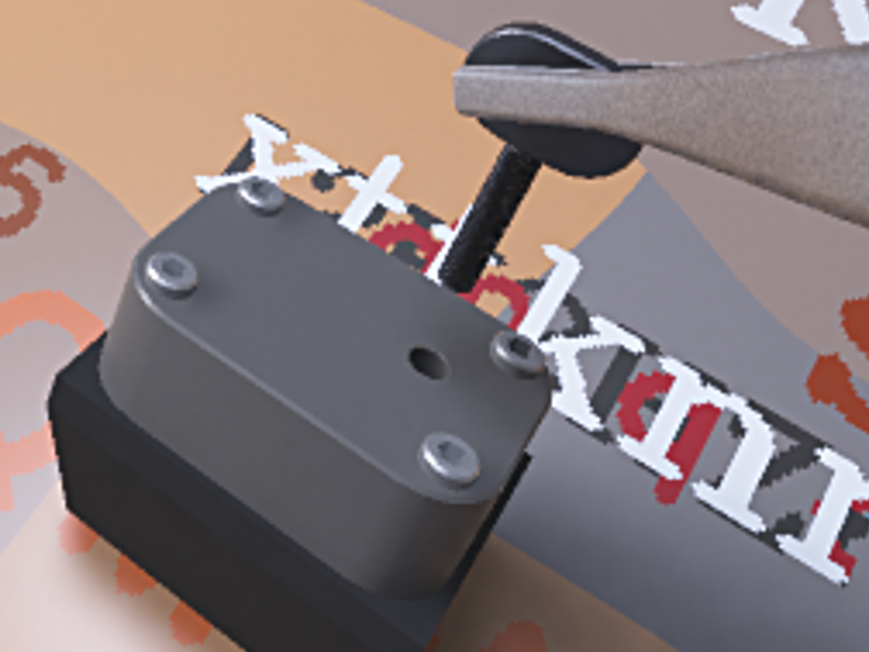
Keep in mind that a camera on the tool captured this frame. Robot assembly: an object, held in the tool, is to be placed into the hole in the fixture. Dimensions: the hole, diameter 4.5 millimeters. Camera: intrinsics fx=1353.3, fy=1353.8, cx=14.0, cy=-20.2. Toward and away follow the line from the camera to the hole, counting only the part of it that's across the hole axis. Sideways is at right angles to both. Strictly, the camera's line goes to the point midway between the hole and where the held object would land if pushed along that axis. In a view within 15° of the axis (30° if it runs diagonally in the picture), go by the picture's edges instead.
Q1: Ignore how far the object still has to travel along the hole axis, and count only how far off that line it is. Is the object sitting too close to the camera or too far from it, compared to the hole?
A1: Too close

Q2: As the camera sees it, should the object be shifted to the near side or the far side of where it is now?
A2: the far side

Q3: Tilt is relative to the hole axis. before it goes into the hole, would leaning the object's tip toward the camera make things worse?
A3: no

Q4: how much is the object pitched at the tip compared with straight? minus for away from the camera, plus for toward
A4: -2.4°

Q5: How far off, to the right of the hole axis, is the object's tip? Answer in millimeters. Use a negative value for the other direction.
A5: -1.5

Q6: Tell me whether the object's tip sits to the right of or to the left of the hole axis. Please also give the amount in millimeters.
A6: Left, 1.5 mm
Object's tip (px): (454, 280)
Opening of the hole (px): (429, 362)
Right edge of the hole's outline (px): (448, 373)
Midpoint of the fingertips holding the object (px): (525, 86)
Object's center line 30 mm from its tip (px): (578, 52)
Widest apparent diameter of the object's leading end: 41 px
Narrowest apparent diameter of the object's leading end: 23 px
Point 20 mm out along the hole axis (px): (499, 227)
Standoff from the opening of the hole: 13.9 mm
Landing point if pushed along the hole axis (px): (407, 374)
